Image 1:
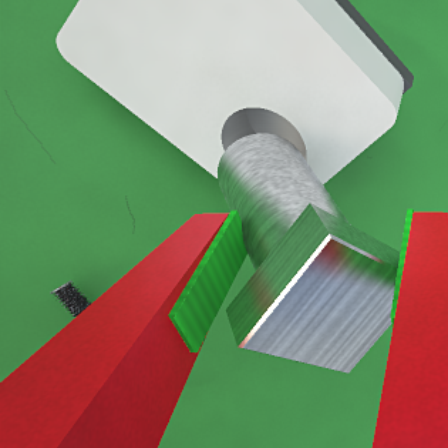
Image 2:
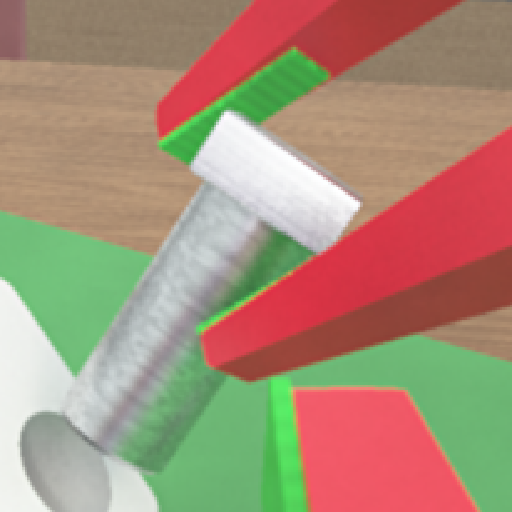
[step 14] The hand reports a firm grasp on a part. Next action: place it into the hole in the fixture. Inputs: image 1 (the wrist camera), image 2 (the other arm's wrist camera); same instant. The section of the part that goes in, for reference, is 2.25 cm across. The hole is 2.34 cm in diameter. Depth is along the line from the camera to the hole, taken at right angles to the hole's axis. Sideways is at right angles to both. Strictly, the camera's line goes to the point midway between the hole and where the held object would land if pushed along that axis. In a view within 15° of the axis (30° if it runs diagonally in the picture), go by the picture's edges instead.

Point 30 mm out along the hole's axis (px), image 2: [185, 395]
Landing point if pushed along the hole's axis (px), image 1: [272, 154]
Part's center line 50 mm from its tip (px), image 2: [266, 205]

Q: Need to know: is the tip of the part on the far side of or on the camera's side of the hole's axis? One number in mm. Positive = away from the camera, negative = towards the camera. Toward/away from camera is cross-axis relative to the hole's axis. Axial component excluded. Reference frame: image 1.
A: 1
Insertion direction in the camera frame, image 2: [-0.68, 0.38, 0.62]
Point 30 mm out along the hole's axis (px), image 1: [225, 206]
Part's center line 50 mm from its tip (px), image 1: [323, 282]
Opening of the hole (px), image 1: [264, 147]
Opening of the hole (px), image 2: [66, 468]
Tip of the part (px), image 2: [108, 441]

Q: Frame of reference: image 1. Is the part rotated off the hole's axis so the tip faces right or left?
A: Left
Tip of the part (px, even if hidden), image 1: [261, 171]
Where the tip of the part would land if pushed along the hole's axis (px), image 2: [73, 462]
